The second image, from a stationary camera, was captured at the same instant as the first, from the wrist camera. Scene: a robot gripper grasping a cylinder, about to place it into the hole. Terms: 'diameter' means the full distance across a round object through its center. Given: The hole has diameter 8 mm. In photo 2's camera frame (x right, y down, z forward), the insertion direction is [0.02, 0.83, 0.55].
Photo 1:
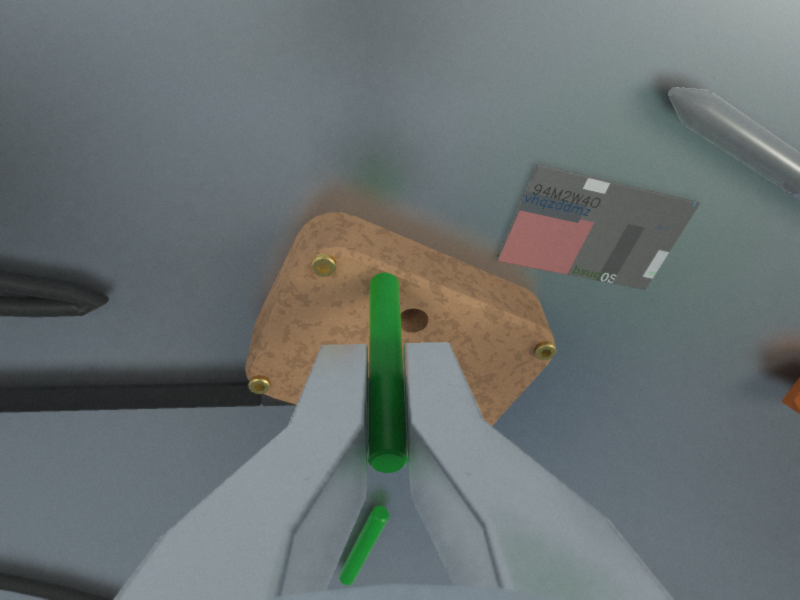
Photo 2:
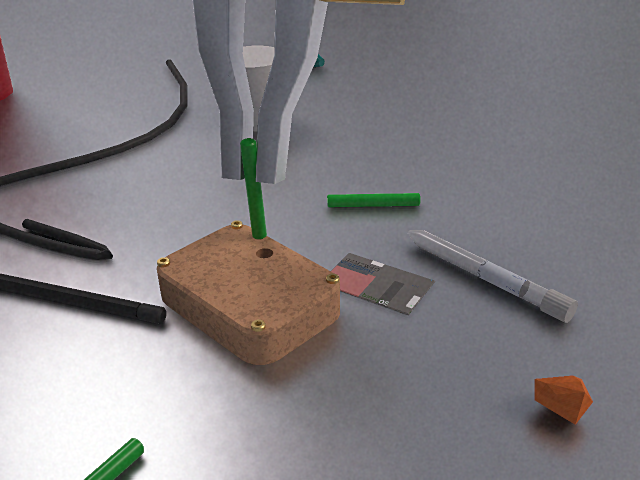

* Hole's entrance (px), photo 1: (412, 320)
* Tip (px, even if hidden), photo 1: (384, 282)
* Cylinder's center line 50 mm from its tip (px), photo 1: (387, 462)
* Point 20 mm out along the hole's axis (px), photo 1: (419, 377)
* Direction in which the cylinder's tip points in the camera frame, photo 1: [-0.05, -0.66, 0.75]
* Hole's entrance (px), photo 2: (264, 253)
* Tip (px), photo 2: (259, 236)
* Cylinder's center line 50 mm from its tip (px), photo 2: (248, 141)
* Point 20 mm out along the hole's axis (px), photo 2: (261, 215)
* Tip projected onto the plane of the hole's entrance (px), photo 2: (259, 236)
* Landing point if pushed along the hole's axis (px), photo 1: (384, 281)
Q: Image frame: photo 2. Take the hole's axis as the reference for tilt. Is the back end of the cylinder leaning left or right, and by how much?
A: Left, 2°
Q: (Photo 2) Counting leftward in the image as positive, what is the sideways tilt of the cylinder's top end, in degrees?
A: 2°
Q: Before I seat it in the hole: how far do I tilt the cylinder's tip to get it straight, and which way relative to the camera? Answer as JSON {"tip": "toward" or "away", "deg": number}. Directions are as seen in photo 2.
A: {"tip": "toward", "deg": 2}
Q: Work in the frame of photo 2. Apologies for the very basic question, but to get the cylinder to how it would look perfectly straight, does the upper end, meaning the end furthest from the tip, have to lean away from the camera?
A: Yes
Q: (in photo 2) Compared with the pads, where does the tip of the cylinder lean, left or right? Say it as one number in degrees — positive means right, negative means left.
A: 0
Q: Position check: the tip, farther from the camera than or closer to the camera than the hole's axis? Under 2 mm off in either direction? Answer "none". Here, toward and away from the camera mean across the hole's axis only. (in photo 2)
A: Farther
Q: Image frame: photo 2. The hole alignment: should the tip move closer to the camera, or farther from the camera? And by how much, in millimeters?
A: Closer, 14.2 mm
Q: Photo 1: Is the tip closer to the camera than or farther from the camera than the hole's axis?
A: Closer
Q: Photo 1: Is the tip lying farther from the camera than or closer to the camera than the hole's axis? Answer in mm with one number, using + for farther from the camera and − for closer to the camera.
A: -12.9
